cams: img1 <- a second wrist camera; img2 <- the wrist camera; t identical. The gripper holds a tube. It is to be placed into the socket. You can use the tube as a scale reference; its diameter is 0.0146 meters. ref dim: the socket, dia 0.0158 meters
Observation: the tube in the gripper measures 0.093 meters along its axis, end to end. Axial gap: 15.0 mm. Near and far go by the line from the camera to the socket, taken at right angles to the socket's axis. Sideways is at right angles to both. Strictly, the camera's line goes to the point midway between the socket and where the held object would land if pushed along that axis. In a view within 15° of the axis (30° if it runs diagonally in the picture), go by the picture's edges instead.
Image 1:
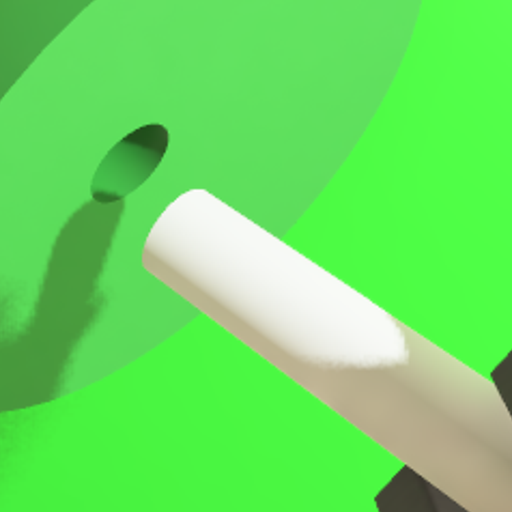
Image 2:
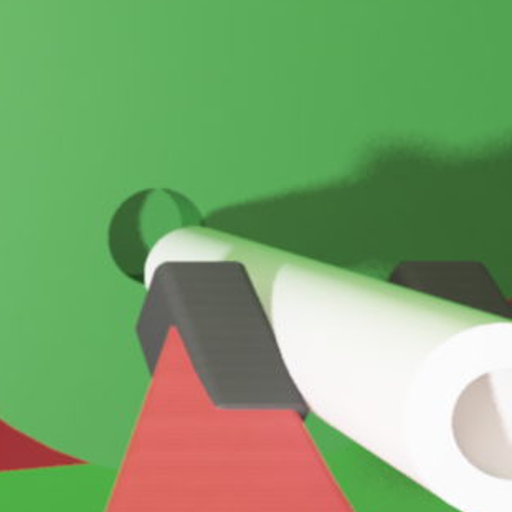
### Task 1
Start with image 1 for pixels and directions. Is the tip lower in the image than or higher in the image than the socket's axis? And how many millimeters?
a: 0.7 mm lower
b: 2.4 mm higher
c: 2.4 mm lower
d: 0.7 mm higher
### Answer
c
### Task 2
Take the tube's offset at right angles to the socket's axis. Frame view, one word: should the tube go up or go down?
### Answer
up
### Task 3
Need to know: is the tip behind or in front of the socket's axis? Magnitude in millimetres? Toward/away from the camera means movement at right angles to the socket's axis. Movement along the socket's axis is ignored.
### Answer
In front, 2.7 mm
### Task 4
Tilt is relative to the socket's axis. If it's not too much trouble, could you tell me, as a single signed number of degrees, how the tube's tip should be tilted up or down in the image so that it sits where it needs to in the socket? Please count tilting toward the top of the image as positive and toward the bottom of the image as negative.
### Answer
+8°
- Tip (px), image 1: (176, 231)
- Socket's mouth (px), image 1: (130, 164)
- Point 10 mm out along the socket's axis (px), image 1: (171, 204)
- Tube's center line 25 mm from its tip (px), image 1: (311, 327)
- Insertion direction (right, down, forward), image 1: [-0.57, -0.66, 0.49]
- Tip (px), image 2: (196, 275)
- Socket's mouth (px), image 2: (157, 237)
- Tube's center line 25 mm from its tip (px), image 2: (244, 298)
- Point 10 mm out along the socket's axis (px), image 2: (180, 246)
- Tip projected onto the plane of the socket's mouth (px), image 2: (159, 259)
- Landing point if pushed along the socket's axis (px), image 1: (113, 169)
